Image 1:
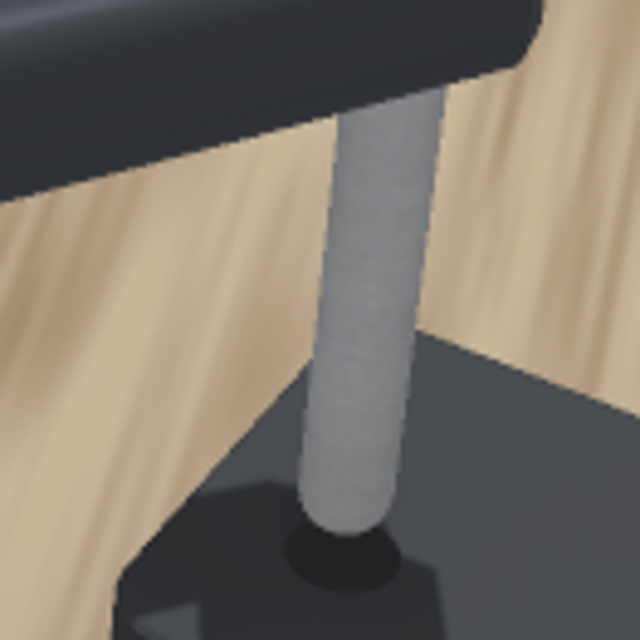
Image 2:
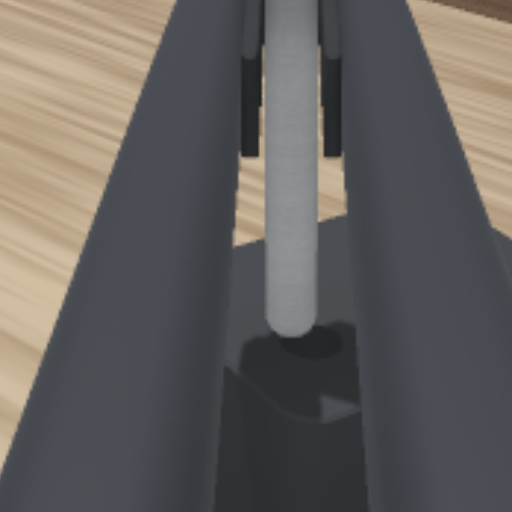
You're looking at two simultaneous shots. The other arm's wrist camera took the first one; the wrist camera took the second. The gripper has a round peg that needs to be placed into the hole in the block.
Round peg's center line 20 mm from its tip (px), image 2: (291, 177)
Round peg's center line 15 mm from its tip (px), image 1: (365, 326)
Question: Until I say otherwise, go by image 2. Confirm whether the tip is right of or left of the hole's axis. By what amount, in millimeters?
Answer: 2 mm left
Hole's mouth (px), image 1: (342, 553)
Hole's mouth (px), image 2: (311, 341)
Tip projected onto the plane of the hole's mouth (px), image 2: (291, 334)
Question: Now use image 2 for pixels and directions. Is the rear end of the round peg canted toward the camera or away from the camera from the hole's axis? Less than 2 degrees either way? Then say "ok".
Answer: ok
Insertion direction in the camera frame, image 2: [-0.04, 0.97, 0.24]
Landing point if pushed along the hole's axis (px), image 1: (341, 525)
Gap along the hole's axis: 0 mm
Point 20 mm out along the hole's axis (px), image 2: (319, 184)
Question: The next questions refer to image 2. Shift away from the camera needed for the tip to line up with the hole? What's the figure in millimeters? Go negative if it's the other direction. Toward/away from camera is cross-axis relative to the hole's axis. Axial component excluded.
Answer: -1
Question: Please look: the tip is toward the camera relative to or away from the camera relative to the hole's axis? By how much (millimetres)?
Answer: 1 mm away
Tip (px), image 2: (291, 333)
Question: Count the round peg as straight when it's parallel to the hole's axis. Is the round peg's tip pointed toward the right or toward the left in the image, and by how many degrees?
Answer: Toward the right, 2°
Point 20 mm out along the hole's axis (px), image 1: (383, 294)
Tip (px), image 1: (342, 523)
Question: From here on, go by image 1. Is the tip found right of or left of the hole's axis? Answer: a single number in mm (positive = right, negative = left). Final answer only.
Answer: 0
